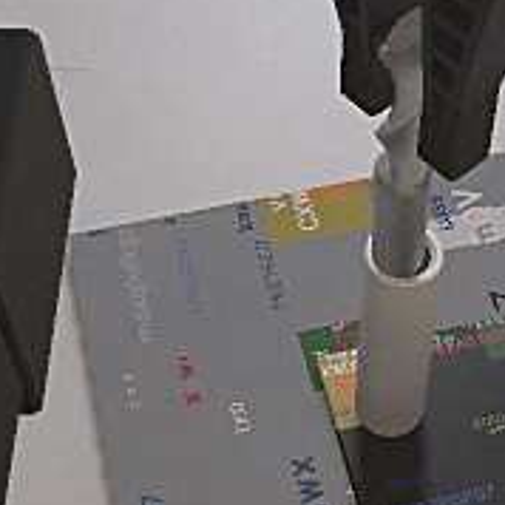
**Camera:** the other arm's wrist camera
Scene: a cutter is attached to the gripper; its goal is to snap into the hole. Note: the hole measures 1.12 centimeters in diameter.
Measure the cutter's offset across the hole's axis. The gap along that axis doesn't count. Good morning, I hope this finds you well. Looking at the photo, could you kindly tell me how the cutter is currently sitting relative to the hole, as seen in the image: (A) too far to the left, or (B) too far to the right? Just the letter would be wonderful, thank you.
A

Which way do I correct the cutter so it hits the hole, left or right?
right

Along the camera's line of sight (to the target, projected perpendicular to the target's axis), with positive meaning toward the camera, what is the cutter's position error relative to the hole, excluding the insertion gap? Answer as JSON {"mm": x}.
{"mm": 2.9}

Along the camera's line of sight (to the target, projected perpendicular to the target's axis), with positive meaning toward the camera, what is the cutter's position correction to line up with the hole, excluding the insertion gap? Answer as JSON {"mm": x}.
{"mm": -2.9}

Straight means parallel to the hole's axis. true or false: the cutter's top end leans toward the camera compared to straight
true

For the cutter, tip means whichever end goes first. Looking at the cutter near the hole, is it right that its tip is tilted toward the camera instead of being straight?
No

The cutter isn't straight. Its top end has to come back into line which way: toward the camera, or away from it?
away
